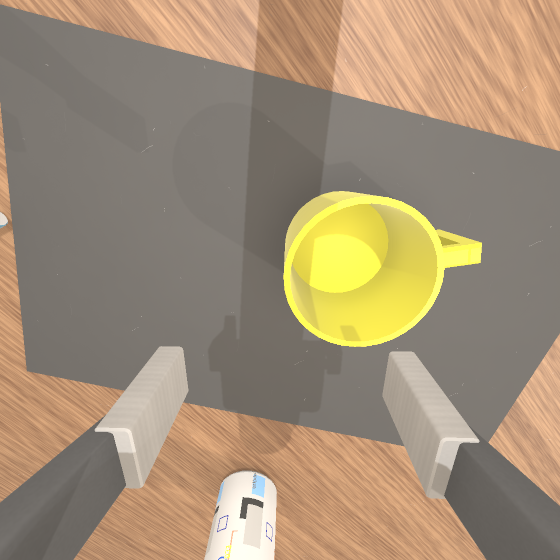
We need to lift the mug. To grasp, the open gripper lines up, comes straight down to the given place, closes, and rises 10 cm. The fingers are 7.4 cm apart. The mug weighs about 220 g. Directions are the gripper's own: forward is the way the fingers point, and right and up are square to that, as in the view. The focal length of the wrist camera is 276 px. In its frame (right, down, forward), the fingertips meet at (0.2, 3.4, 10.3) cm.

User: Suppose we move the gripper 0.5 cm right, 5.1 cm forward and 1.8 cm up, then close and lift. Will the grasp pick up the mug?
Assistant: No.

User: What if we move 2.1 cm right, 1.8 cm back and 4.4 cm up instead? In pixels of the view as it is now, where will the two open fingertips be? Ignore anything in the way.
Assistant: (224, 276) and (516, 280)

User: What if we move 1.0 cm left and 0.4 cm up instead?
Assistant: (157, 360) and (358, 364)
